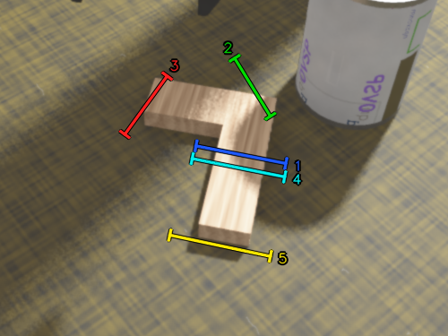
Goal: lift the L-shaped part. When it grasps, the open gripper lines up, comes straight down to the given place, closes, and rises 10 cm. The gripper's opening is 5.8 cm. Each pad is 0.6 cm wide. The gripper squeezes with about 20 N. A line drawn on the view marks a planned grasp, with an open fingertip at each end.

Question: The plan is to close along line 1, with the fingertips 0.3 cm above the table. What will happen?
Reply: It's held firmly, and lifts cleanly.
